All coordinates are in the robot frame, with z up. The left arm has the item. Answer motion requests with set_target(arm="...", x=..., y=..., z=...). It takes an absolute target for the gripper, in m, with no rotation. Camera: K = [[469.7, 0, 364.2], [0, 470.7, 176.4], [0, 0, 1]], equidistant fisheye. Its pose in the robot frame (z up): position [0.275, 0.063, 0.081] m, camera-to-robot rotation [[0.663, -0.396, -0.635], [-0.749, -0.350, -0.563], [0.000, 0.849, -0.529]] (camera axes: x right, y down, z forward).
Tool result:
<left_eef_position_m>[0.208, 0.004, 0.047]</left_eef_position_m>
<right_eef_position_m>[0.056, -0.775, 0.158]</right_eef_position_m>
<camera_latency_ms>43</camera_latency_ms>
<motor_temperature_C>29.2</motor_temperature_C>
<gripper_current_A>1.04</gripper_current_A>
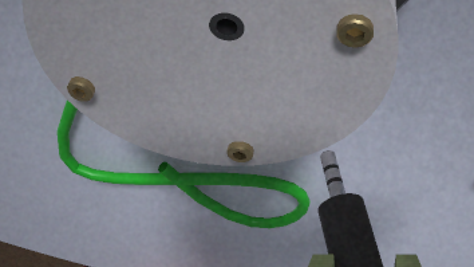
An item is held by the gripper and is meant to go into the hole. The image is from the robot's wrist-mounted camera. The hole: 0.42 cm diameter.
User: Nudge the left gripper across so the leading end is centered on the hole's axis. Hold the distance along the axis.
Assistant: set_target(arm="left", x=0.220, y=0.038, z=0.047)
